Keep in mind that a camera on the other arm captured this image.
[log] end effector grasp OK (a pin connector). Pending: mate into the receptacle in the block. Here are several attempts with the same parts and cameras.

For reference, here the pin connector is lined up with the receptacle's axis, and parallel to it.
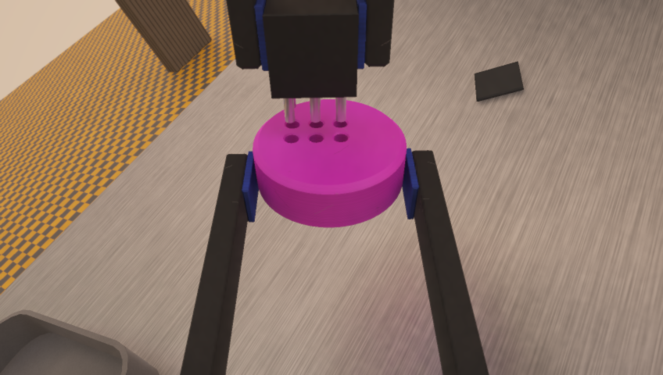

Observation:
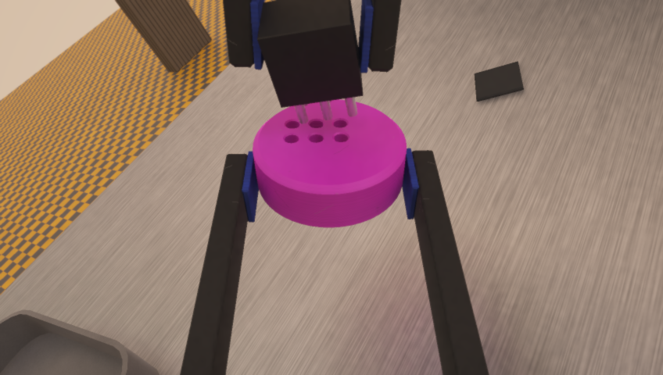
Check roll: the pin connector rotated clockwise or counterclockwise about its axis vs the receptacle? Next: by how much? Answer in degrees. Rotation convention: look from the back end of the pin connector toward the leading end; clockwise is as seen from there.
1 deg clockwise

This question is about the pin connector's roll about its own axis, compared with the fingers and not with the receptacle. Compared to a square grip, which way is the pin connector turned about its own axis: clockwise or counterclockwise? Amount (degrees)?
1 deg counterclockwise

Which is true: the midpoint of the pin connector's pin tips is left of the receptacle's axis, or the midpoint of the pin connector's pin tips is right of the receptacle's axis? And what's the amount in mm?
4 mm right

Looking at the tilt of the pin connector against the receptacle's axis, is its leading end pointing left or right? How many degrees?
10 deg right

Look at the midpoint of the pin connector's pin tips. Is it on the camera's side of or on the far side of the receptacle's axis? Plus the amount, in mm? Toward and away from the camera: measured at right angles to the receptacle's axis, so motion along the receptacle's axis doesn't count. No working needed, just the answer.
3 mm to the far side
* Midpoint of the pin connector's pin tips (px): [327, 108]

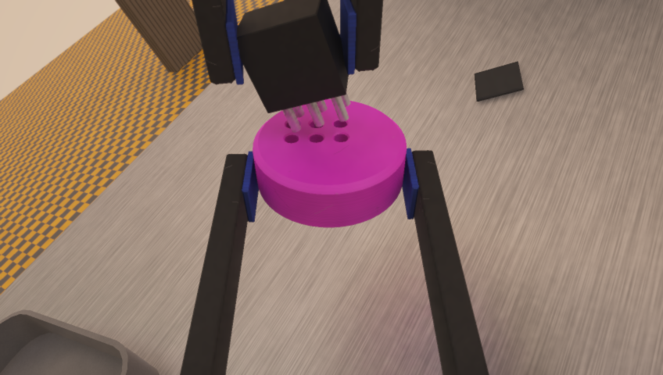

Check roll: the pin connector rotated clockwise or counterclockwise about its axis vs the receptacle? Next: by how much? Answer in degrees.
6 deg clockwise

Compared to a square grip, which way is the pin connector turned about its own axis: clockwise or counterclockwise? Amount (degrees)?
14 deg clockwise

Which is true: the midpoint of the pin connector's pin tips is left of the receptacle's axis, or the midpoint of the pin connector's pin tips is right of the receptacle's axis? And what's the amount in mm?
2 mm right

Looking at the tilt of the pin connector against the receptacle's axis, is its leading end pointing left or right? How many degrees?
18 deg right

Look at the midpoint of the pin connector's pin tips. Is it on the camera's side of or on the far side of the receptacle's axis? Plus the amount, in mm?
0 mm
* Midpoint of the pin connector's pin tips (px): [321, 116]

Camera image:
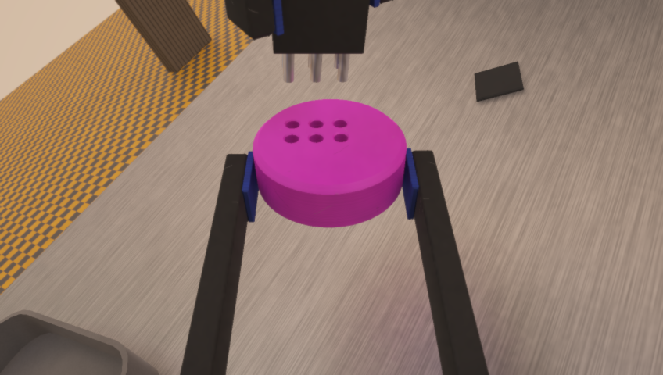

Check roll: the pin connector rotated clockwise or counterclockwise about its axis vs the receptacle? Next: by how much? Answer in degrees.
6 deg counterclockwise

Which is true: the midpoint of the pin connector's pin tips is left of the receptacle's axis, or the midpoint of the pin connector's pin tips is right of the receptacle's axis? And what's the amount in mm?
0 mm

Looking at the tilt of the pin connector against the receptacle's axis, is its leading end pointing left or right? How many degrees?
4 deg left

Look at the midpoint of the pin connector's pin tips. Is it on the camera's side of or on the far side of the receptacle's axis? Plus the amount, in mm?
0 mm
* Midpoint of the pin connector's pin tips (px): [314, 73]

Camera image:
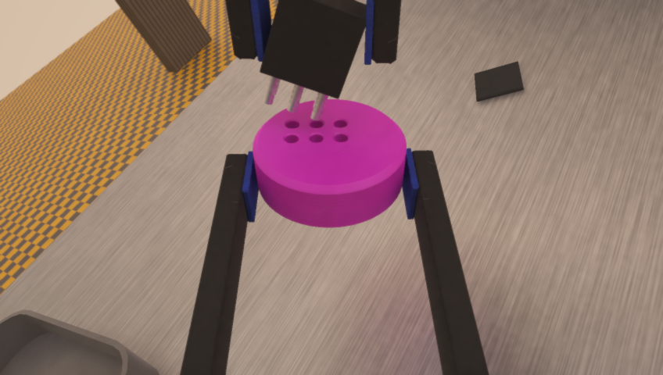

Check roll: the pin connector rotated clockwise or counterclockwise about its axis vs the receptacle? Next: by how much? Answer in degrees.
6 deg clockwise

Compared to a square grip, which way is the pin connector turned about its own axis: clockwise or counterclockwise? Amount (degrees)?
2 deg counterclockwise

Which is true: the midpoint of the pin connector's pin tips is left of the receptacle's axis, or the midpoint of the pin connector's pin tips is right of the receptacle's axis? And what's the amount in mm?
7 mm left

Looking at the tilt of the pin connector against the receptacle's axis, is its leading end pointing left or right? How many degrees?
20 deg left

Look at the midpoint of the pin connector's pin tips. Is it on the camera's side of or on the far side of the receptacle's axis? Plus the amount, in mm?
5 mm to the far side
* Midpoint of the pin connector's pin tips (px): [293, 105]

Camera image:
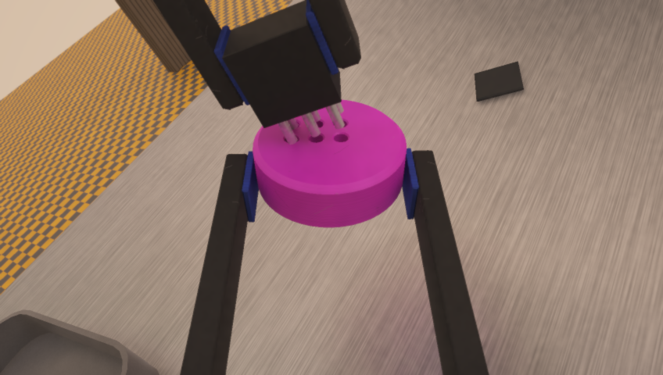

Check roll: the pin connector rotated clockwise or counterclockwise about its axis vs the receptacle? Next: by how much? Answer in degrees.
0 deg

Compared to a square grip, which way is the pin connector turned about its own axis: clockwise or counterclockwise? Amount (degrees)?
0 deg

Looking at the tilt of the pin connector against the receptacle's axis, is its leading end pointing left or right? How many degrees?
21 deg right

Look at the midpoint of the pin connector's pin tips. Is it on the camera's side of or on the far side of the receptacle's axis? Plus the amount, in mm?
3 mm to the camera's side
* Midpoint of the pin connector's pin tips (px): [316, 126]

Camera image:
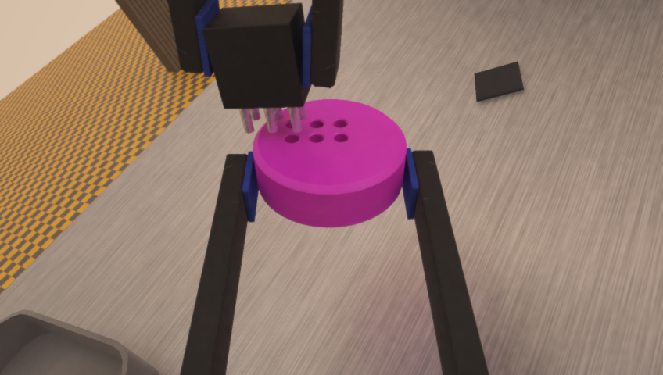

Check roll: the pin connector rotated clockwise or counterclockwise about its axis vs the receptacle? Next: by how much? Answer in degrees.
9 deg clockwise

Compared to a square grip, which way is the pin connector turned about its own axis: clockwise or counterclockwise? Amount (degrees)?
2 deg clockwise

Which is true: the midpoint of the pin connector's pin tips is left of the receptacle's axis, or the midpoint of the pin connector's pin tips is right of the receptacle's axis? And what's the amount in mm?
13 mm left

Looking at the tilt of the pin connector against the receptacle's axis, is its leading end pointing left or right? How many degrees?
5 deg right

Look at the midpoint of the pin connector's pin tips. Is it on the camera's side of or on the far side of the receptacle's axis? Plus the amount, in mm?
2 mm to the far side
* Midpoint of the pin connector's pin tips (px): [276, 123]

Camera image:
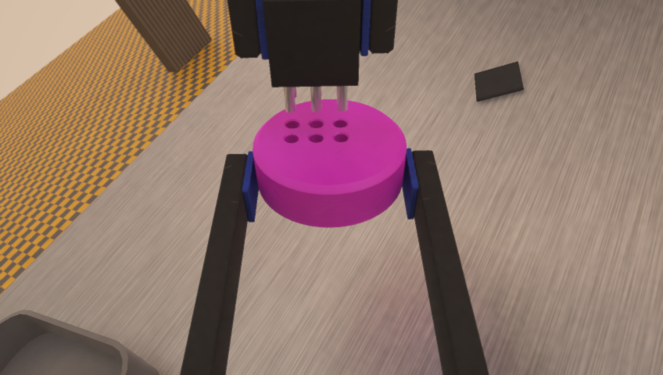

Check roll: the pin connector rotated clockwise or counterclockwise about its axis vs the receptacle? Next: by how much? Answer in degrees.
0 deg

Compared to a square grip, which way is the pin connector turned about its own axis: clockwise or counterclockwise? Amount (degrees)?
3 deg clockwise

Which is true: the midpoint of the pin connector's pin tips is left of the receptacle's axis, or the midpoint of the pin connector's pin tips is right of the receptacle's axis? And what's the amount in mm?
0 mm

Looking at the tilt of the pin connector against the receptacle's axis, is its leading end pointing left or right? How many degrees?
0 deg

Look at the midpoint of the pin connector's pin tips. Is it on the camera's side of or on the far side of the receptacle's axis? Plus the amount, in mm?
0 mm
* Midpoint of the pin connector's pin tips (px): [316, 102]
